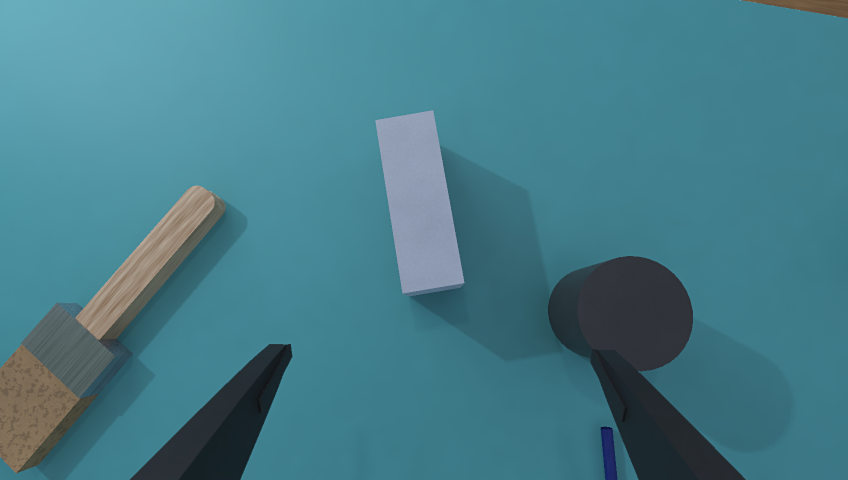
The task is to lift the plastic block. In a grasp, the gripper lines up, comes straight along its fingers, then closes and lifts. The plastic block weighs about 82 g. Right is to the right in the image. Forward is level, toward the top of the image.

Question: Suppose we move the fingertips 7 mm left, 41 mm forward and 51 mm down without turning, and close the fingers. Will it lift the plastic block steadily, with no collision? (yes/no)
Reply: no

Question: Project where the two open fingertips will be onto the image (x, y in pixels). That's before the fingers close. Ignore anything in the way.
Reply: (320, 243) and (529, 245)

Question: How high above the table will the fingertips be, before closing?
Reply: 46 mm

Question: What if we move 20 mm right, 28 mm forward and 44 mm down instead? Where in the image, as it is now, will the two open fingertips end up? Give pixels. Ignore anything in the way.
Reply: (378, 271) and (600, 273)

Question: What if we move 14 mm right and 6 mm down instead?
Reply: (341, 348) and (630, 353)
